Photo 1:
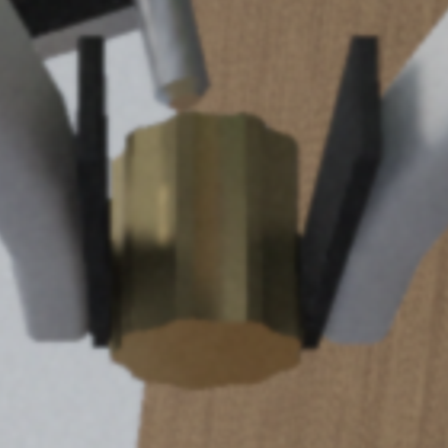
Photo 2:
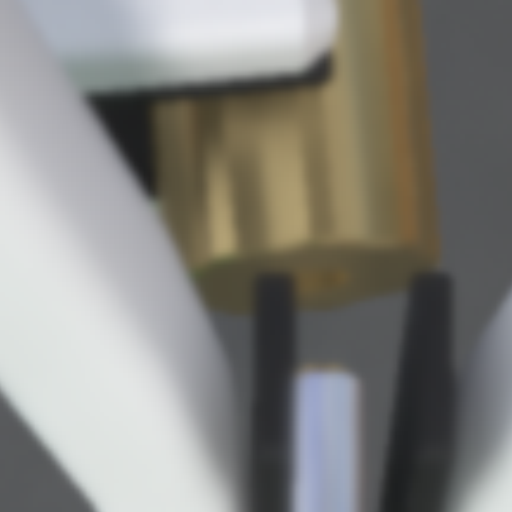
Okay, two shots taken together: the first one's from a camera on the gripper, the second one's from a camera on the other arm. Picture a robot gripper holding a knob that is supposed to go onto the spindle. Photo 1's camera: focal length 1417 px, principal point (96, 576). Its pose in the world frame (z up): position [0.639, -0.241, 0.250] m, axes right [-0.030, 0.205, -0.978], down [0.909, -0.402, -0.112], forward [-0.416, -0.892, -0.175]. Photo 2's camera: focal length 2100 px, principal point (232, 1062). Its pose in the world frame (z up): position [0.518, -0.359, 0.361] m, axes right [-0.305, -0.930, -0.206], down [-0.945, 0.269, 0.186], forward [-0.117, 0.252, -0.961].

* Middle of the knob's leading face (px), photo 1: (206, 157)
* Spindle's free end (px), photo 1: (184, 102)
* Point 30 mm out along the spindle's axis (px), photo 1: (250, 402)
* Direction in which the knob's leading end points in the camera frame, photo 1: [0.02, -0.98, 0.22]
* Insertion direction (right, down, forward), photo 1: [-0.20, -0.97, 0.12]
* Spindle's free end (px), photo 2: (323, 373)
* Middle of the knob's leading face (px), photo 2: (303, 282)
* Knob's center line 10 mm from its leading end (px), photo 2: (288, 118)
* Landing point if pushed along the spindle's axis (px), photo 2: (303, 378)
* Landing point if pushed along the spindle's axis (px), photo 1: (192, 95)
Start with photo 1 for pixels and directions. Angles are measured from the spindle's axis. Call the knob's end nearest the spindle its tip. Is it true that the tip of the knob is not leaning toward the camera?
Yes
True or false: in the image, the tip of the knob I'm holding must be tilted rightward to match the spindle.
False
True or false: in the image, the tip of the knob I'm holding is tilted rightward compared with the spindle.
True
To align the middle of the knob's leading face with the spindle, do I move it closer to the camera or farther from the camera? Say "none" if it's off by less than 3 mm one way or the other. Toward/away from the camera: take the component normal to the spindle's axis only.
none
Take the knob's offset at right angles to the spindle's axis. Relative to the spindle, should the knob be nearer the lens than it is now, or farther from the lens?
Farther
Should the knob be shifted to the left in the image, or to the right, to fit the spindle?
It should be shifted to the left.
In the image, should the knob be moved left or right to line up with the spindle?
Left
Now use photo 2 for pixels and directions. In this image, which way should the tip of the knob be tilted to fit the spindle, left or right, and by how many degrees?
Left, 5 degrees
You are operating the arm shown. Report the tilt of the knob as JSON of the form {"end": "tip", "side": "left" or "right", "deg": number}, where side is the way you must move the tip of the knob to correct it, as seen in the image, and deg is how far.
{"end": "tip", "side": "left", "deg": 5}
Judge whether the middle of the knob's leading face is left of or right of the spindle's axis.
Left
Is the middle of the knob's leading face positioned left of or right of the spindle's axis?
Left
